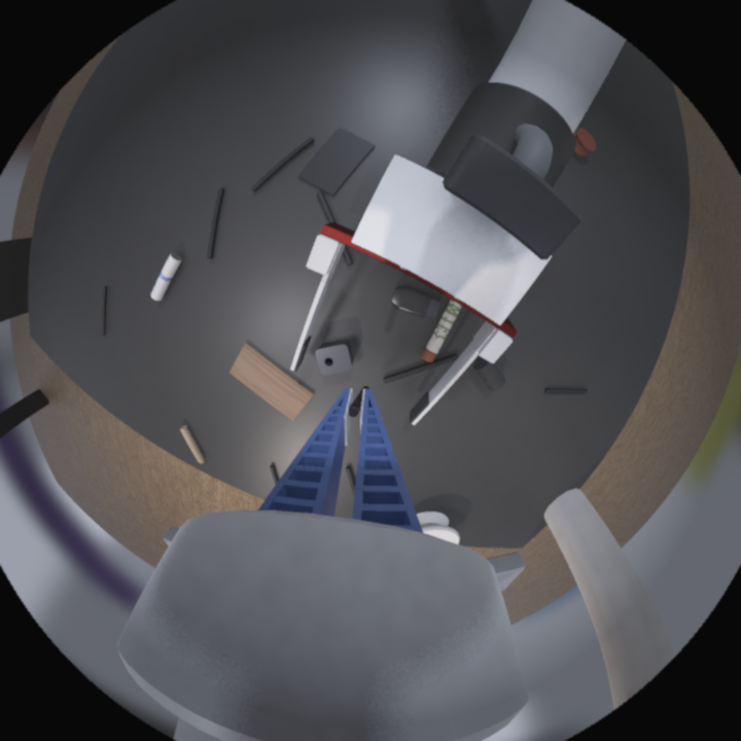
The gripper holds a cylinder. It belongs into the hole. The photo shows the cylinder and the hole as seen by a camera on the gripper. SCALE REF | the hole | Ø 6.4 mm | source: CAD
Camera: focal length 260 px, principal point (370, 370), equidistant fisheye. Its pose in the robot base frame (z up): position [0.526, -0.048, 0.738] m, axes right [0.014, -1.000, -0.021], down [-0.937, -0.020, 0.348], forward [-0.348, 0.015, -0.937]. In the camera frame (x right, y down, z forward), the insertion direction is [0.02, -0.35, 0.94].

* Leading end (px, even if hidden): (366, 389)
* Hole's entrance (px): (328, 362)
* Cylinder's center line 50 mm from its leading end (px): (357, 404)
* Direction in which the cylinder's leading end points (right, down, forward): [0.08, -0.09, 0.99]
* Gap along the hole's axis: 18 mm
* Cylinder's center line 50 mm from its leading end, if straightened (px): (362, 425)
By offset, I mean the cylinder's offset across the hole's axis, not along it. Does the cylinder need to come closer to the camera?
Yes.
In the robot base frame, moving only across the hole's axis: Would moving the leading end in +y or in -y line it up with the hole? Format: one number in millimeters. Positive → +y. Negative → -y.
31
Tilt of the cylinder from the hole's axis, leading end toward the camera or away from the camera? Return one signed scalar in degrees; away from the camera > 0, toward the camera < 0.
13
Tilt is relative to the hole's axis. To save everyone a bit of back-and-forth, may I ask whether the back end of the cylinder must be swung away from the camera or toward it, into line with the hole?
Away
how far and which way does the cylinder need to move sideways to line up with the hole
34 mm left
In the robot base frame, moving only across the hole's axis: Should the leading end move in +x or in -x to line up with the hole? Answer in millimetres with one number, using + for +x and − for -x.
15
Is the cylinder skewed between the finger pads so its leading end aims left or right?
Right
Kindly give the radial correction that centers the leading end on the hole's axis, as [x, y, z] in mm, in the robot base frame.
[14.8, 30.7, 0.0]
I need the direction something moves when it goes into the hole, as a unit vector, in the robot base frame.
[0.00, 0.00, -1.00]
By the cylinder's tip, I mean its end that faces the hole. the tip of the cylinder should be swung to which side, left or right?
left
